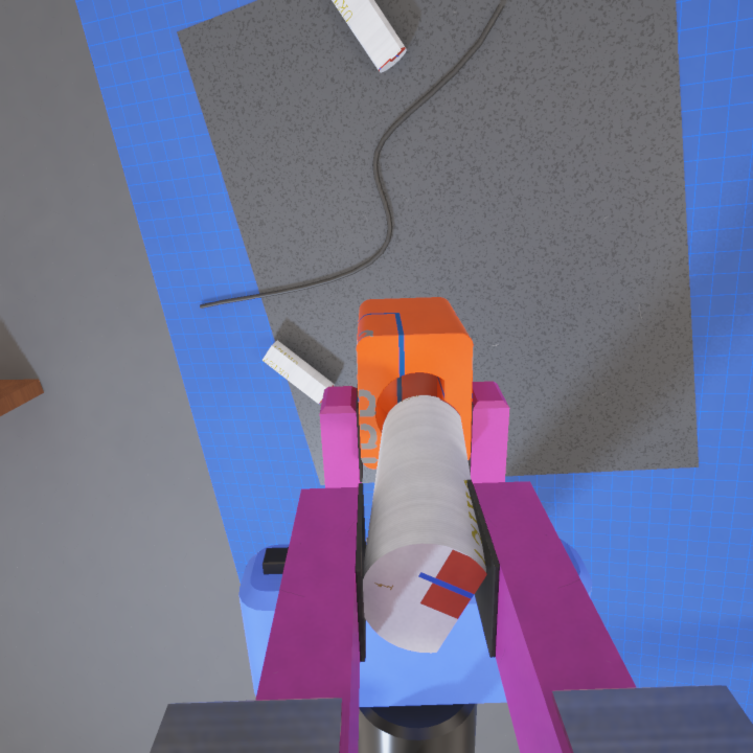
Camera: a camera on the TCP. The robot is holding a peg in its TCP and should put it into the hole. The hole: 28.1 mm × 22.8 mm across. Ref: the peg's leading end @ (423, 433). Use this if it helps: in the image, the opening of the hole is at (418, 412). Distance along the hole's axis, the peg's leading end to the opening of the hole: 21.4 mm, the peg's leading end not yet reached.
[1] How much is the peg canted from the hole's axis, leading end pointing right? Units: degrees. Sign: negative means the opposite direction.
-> 5
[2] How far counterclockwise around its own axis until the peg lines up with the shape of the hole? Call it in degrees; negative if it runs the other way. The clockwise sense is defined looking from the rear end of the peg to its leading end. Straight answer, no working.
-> 26
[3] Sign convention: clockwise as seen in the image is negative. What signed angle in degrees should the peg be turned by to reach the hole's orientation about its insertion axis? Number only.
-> 26
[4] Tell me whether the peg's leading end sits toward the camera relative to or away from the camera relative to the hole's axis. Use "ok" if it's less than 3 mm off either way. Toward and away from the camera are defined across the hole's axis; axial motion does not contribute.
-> ok
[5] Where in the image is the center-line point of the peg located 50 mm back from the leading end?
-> (425, 533)
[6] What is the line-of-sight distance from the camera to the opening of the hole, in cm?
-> 19.3 cm
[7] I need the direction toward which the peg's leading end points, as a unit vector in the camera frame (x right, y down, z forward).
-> [0.07, -0.34, 0.94]
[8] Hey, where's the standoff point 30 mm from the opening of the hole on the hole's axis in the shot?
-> (426, 453)
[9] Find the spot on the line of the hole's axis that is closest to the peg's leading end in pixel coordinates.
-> (423, 440)
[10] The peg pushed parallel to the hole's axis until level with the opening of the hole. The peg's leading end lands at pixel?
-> (417, 406)
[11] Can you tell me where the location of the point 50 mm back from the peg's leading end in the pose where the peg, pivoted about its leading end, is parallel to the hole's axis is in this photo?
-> (443, 533)
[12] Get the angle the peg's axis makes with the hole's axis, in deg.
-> 5 deg
